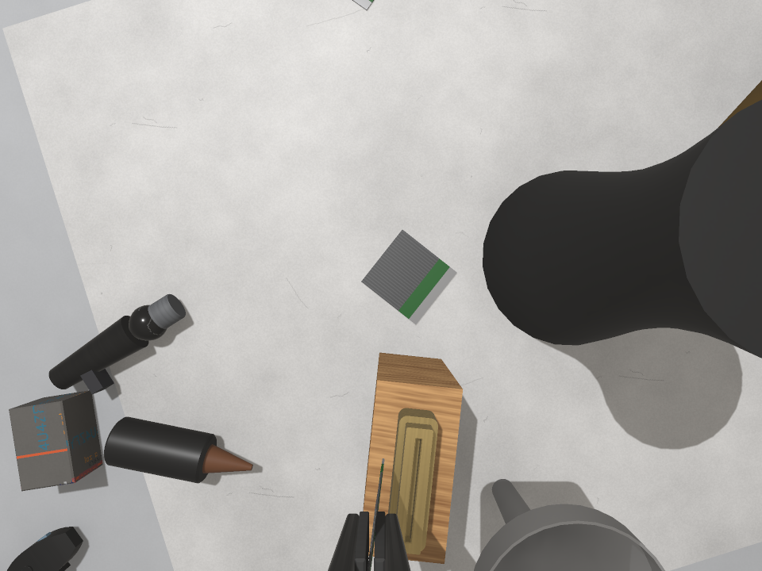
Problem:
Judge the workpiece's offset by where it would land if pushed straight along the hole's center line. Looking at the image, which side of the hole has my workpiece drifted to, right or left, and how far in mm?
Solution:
Left, 11 mm
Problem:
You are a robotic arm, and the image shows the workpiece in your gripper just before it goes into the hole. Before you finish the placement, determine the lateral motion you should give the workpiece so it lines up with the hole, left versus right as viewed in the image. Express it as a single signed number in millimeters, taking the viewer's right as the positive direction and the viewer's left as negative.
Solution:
+11 mm
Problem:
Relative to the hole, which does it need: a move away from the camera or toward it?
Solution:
toward
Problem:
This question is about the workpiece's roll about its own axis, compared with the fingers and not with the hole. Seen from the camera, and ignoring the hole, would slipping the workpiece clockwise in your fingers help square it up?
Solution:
No
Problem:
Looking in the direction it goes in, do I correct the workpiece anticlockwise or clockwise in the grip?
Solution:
anticlockwise
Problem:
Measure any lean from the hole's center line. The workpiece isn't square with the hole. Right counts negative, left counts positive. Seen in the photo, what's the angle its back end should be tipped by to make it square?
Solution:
-3°
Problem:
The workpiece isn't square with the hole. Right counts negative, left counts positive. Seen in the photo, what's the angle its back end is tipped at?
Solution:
3°
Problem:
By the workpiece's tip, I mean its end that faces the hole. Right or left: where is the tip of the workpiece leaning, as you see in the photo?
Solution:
right
